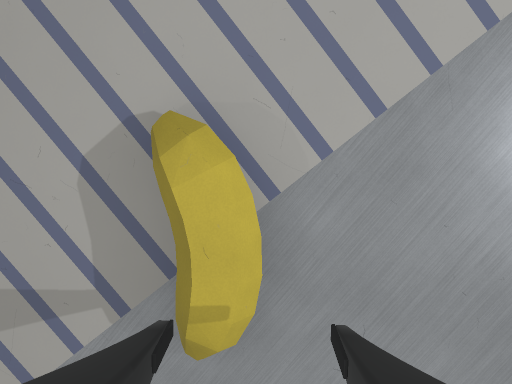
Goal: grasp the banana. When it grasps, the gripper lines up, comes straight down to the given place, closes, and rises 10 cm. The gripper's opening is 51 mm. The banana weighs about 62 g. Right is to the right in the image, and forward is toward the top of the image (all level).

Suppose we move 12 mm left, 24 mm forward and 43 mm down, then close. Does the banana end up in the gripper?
Yes.
